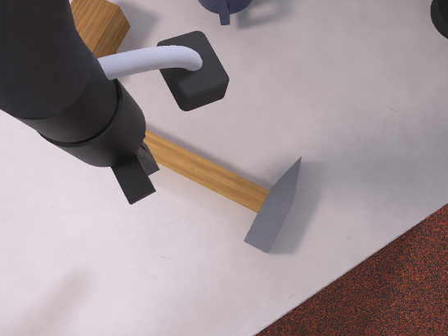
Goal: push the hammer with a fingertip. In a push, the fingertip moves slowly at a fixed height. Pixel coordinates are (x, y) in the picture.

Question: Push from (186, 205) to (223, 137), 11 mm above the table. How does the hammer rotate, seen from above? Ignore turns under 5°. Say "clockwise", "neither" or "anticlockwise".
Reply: clockwise
